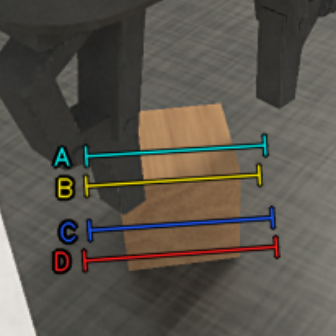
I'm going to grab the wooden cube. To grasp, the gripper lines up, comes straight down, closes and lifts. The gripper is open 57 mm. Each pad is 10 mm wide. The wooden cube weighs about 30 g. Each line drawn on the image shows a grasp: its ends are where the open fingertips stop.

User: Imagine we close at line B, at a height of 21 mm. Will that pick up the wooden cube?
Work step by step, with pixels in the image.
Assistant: Open fingertips: (86, 186) and (259, 175)
Way in: clear.
The fingers overlap it by 16 mm from their tips.
Width at the pads: 37 mm
Once gripped, the pads press on it head-on.
Weight: about 30 g
Center of mass: (175, 186), 0 mm horizontally from the middle of where it's gripped
The pads can hold that.
Answer: Yes
